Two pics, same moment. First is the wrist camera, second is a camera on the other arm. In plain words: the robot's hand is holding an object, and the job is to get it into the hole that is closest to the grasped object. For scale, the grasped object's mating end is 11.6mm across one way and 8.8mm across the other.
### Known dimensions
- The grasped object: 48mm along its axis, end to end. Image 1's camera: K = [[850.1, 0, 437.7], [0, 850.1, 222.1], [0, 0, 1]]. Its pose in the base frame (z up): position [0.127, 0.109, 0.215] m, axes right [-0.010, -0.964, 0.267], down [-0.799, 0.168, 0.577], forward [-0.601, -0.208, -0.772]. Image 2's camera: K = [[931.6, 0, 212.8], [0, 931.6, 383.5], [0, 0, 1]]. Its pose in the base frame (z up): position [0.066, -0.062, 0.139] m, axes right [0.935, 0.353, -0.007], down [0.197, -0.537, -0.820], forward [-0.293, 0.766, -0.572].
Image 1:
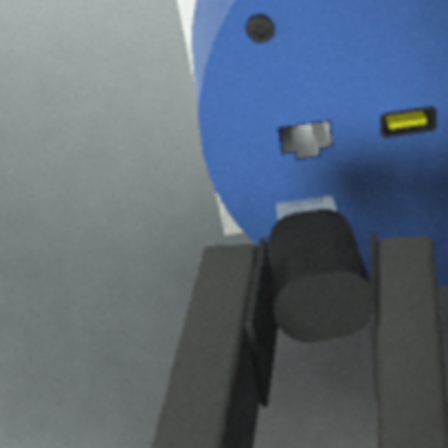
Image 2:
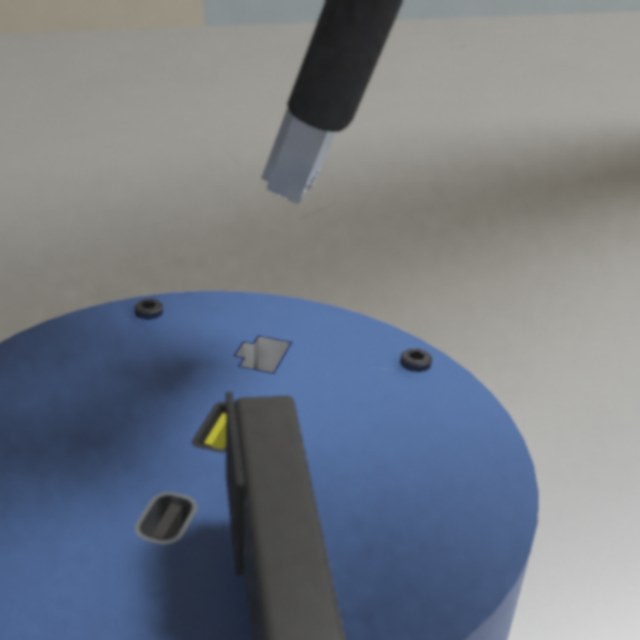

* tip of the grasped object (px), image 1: [306, 214]
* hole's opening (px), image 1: [305, 137]
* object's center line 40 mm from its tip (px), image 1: [321, 287]
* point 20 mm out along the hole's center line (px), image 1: [318, 181]
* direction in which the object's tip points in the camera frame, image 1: [-0.20, -0.31, 0.93]
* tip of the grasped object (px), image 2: [290, 186]
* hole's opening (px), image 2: [265, 354]
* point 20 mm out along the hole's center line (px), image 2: [268, 268]
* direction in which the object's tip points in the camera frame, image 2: [-0.30, 0.75, 0.60]
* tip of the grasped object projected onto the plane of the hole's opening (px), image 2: [283, 344]
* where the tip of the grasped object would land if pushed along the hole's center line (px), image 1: [284, 131]
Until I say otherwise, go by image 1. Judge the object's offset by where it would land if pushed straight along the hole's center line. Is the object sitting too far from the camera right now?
No
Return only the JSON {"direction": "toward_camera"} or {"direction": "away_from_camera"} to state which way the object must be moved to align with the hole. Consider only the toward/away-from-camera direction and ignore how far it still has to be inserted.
{"direction": "away_from_camera"}
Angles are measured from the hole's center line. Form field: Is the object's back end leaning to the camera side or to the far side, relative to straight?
The back end leans 18.0° to the camera side.
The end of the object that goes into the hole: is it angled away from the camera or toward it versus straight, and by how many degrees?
Away from the camera, 18.0°
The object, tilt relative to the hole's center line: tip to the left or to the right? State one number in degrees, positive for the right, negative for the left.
0.6
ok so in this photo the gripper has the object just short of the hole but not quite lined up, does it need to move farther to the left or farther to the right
farther to the right
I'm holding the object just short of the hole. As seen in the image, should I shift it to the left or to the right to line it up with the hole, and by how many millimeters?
To the right, 4.4 mm
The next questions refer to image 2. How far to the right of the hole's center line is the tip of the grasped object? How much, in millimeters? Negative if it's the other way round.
3.7
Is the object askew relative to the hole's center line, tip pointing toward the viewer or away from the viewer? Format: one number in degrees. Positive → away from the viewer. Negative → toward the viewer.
2.4
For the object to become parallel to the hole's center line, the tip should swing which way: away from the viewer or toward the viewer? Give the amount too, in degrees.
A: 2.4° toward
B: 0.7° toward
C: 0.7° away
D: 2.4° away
A
